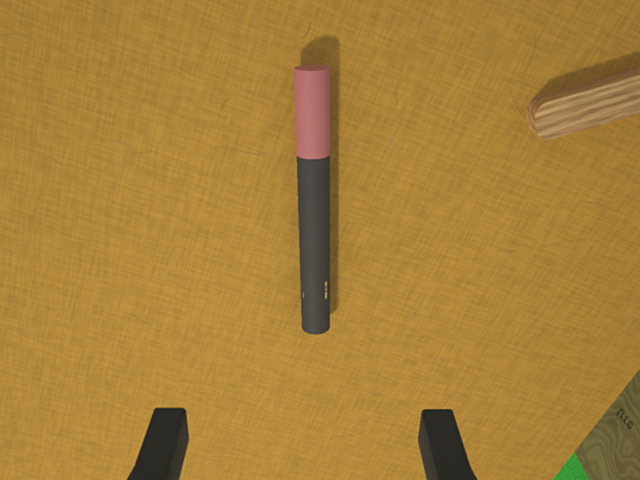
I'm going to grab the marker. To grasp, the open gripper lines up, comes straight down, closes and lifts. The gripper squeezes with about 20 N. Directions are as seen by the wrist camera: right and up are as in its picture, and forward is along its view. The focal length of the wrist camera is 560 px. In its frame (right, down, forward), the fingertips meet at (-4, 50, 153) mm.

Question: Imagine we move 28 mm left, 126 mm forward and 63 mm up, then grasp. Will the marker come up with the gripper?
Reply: No.
